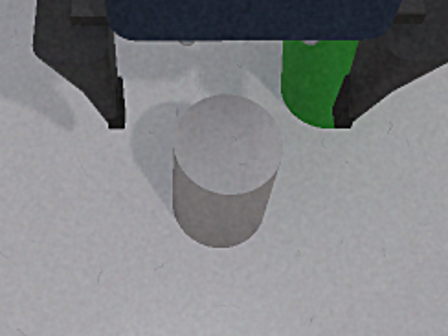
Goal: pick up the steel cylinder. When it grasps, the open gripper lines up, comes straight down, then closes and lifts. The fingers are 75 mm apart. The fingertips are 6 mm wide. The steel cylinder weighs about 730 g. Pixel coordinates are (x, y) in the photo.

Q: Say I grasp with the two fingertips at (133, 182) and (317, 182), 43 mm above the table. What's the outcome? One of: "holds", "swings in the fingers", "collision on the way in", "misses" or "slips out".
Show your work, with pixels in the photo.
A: Way in: clear.
The fingers overlap it by 22 mm from their tips.
Width at the pads: 41 mm
Once gripped, the pads press on it about 10° from head-on.
Weight: about 730 g
Center of mass: (222, 175), 8 mm horizontally from the middle of where it's gripped
The pads can hold that.
Answer: holds
